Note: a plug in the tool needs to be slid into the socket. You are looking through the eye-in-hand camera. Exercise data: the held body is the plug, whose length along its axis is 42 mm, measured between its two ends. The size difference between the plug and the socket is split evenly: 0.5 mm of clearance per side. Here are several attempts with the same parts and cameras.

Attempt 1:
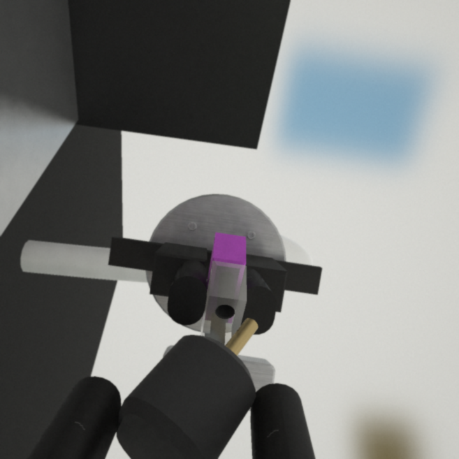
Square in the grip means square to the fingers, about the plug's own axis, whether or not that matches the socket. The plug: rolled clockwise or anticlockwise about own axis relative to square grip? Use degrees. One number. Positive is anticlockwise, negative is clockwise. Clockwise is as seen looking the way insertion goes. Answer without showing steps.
-21

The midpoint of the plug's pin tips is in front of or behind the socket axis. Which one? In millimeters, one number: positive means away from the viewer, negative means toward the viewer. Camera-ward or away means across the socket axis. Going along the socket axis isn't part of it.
-2.4

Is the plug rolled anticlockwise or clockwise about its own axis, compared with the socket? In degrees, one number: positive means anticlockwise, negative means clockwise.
-14

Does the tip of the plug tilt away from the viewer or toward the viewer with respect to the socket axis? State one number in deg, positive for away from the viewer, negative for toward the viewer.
-4
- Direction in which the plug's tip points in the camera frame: [0.55, -0.50, 0.67]

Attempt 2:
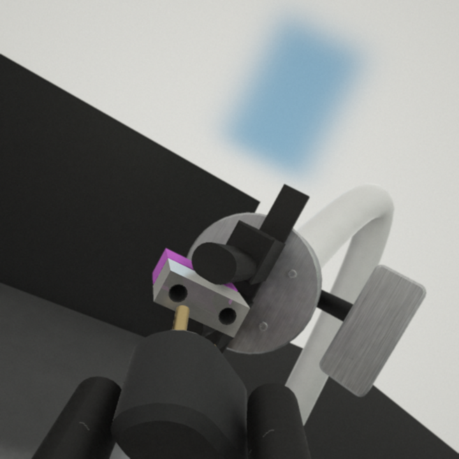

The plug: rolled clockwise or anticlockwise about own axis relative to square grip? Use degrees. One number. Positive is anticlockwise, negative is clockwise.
+27

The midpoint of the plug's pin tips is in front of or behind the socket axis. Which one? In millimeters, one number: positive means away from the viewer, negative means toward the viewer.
+5.6

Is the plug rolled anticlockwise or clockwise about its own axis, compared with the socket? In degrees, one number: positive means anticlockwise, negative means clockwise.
-33

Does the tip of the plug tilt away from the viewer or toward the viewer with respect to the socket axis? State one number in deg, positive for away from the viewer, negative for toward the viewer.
-20
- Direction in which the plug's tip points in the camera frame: [0.03, -0.54, 0.84]

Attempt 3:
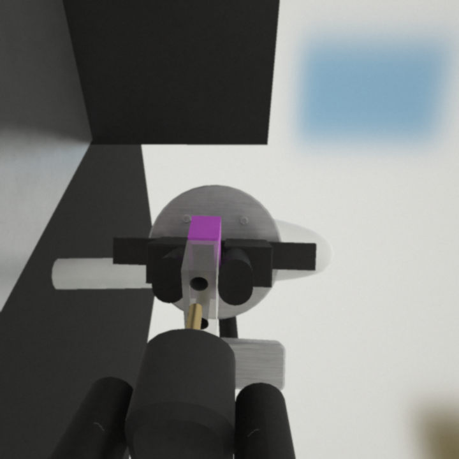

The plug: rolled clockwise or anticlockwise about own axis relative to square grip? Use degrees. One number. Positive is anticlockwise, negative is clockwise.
0

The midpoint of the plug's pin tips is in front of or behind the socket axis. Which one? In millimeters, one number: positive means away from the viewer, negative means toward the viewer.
0.0

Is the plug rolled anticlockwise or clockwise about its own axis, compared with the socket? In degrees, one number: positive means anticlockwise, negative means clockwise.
0

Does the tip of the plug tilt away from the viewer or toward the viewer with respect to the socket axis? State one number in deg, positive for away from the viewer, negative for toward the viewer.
0
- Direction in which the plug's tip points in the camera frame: [0.03, -0.54, 0.84]

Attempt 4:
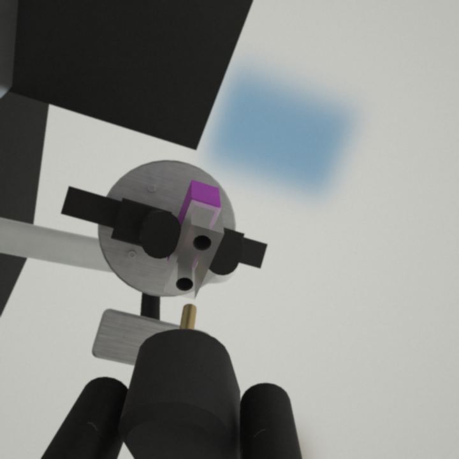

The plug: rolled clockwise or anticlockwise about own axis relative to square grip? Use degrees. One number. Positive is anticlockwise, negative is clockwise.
+13

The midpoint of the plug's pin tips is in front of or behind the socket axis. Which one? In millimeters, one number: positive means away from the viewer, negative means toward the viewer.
+12.7

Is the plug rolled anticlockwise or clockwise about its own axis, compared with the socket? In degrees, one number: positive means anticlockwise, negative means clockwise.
+33

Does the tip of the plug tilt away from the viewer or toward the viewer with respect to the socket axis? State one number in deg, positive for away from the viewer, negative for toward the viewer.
-1
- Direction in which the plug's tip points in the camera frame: [0.03, -0.54, 0.84]

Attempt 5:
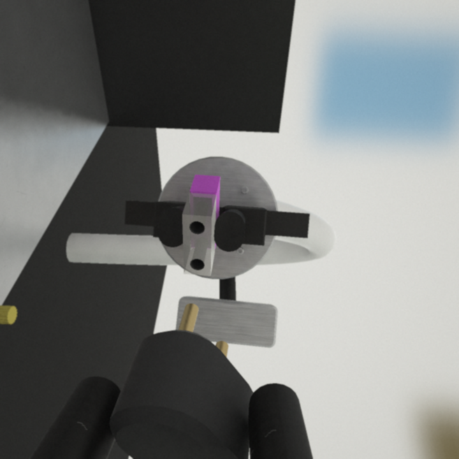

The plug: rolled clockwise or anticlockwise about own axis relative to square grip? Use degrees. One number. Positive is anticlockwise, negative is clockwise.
+31

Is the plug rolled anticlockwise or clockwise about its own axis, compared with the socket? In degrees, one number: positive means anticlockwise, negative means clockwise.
+32

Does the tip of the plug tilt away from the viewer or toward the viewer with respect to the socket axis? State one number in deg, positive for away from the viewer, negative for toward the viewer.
-2
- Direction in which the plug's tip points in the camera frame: [0.13, -0.57, 0.81]
